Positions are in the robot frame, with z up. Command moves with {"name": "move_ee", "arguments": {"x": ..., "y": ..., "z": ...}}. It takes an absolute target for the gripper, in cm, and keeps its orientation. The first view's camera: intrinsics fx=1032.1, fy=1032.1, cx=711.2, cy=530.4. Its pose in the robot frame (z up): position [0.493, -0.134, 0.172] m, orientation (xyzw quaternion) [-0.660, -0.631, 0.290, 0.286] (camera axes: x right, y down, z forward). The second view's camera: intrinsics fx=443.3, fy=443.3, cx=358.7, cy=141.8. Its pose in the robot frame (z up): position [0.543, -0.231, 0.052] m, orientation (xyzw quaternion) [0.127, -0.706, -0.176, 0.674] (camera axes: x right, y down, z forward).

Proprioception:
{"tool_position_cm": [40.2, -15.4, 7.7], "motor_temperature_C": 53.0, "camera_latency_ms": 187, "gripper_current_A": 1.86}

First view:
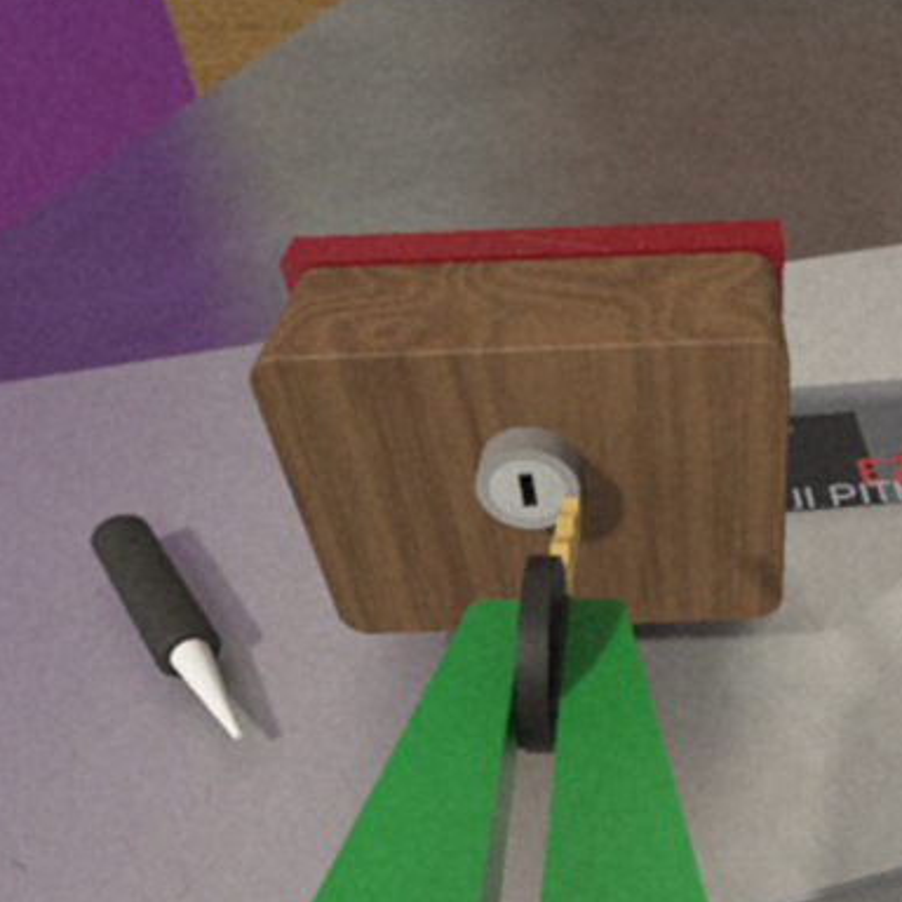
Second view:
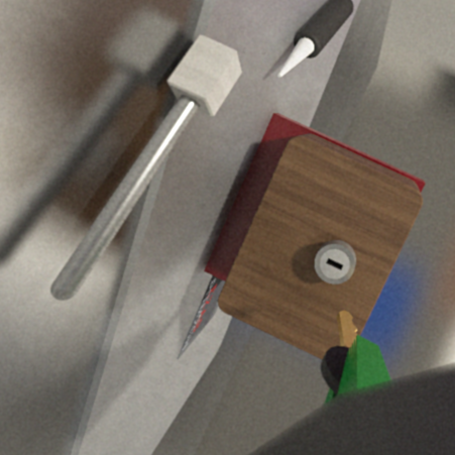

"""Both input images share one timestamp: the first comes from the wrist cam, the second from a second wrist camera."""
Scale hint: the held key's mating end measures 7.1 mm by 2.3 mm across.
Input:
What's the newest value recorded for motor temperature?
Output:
53.0 C

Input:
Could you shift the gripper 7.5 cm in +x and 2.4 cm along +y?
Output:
{"name": "move_ee", "arguments": {"x": 47.7, "y": -13.0, "z": 7.7}}
